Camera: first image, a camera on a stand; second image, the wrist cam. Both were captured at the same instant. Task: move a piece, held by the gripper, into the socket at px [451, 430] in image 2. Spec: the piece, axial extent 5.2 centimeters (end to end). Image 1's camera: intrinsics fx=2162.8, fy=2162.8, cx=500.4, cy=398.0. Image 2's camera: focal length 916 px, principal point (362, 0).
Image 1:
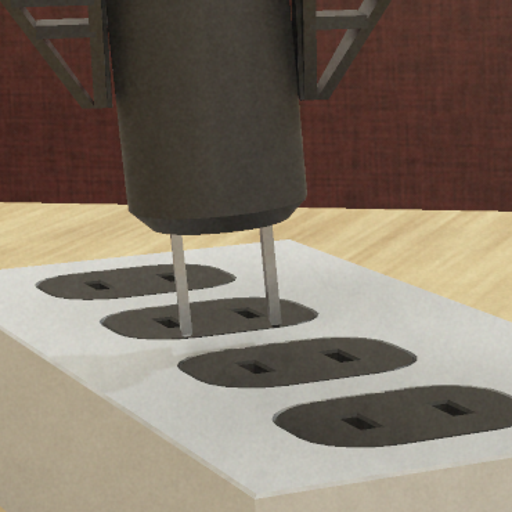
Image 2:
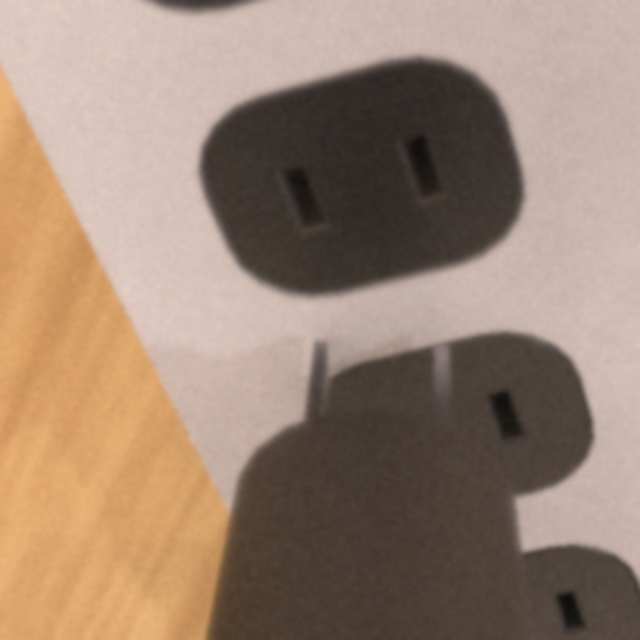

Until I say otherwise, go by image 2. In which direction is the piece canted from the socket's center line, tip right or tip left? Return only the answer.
Right
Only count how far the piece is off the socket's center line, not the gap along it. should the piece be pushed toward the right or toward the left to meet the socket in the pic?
toward the right
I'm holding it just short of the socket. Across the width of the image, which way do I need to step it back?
To the right.
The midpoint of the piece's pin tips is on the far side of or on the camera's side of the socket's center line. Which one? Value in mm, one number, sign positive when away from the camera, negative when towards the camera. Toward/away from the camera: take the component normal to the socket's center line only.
-13.1
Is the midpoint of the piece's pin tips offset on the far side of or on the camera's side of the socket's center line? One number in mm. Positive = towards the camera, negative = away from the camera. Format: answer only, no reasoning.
13.1
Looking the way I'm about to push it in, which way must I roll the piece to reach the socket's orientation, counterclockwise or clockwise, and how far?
Counterclockwise, 17°.
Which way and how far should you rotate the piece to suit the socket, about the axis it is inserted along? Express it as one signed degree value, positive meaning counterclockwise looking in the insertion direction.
+17°
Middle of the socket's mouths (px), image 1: (297, 361)
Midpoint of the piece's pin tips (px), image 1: (230, 327)
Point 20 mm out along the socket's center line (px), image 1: (291, 218)
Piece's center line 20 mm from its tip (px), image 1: (216, 189)
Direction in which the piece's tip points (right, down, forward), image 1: [0.07, 0.96, 0.26]
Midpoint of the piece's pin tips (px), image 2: (381, 363)
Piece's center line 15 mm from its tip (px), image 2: (376, 485)
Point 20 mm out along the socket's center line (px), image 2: (470, 601)
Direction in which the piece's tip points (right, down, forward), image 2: [0.05, -0.39, 0.92]
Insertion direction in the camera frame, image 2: [0.00, -0.38, 0.92]
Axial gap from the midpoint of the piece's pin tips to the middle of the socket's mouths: 2.7 mm
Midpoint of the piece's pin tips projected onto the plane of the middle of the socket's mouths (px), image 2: (380, 345)
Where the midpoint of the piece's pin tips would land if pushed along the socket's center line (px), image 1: (231, 345)
